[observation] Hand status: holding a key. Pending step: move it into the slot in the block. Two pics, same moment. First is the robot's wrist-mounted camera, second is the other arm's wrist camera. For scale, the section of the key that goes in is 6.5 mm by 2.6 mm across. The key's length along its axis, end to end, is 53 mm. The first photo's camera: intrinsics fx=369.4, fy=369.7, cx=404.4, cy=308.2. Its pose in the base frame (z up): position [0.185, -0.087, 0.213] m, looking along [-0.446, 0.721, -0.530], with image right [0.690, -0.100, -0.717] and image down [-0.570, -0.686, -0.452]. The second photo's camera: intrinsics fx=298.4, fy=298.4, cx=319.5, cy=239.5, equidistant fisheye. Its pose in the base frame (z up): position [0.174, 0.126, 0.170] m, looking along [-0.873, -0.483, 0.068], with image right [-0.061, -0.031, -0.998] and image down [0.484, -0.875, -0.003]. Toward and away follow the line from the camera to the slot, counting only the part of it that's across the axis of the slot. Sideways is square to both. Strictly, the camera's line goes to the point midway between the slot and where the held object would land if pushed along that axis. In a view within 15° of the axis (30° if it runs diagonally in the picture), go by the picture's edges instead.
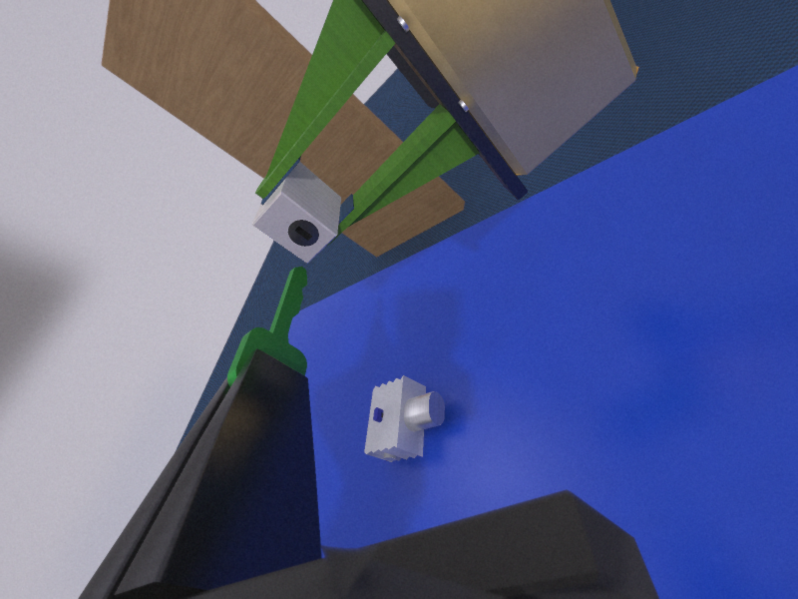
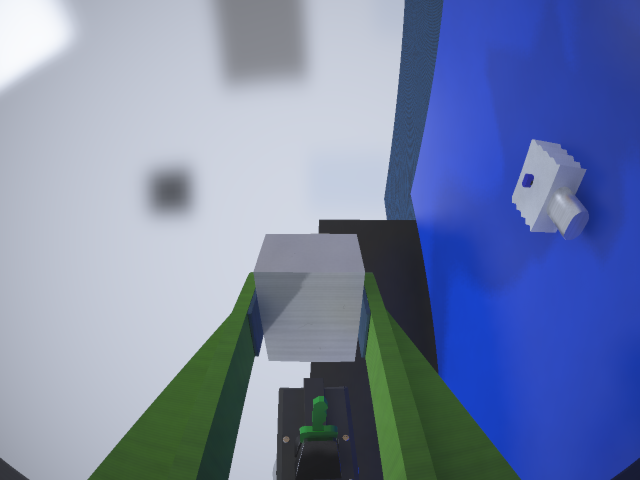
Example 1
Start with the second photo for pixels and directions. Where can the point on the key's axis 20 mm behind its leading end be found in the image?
(319,418)
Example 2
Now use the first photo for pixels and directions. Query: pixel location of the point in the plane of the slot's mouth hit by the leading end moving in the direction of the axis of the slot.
(310,226)
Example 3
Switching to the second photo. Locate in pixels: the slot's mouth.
(321,343)
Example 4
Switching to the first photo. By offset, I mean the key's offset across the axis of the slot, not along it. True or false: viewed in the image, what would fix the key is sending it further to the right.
False
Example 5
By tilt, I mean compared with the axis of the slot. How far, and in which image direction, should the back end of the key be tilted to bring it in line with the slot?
3° to the right
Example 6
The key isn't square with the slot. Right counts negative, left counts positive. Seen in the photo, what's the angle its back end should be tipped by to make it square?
-3°
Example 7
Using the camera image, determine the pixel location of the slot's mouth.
(303,233)
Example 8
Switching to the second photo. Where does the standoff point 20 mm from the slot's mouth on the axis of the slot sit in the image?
(321,376)
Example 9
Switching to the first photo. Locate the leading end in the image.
(301,269)
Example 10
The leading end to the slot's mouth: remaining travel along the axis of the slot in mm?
30 mm
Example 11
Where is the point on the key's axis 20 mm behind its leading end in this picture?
(289,309)
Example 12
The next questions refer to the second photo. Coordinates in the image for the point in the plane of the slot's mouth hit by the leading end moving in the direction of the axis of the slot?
(321,353)
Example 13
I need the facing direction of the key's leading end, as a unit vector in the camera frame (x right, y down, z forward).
[0.03, -0.85, -0.53]
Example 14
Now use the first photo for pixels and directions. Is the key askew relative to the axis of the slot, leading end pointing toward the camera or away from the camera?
toward
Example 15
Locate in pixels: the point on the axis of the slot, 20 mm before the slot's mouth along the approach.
(297,261)
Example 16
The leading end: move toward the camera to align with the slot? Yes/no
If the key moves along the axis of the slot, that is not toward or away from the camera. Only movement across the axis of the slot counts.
no
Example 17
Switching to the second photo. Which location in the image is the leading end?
(321,398)
